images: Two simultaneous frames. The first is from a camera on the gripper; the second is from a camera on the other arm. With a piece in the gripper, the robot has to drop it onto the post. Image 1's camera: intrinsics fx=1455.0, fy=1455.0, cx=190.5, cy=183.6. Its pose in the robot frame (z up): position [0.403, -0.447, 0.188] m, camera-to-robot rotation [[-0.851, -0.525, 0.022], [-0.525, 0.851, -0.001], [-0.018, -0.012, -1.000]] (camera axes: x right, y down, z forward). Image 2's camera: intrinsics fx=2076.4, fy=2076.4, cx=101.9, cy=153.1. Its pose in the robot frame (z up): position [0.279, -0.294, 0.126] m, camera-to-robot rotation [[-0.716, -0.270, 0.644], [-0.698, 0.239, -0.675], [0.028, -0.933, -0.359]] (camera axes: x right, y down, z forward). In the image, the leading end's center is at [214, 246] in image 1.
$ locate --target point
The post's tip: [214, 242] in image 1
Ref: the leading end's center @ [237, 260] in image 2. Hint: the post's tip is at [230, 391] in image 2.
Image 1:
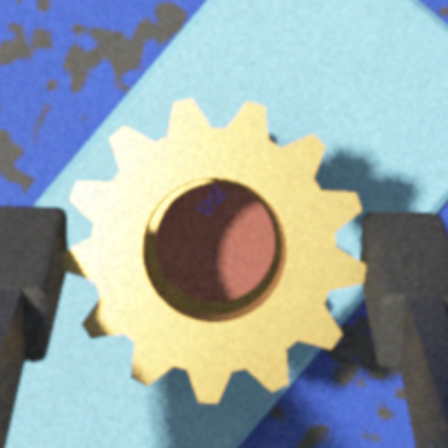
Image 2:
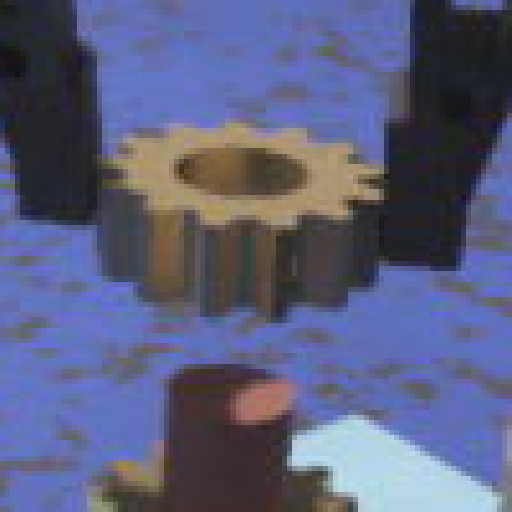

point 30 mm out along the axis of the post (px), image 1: [214, 251]
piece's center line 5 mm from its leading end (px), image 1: [214, 248]
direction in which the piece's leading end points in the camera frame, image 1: [0.02, 0.01, 1.00]
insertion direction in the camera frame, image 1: [0.02, 0.01, 1.00]
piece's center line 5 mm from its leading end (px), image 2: [239, 214]
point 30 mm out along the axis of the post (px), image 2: [245, 120]
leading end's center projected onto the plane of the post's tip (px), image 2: [229, 392]
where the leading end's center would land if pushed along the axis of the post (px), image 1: [214, 242]
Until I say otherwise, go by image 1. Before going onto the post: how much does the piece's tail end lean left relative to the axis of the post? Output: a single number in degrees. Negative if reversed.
0
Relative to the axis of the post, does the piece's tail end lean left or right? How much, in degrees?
0 degrees
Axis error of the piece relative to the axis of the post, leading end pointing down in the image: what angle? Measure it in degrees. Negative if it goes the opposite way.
0
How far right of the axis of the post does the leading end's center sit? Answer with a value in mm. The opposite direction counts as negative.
0.0
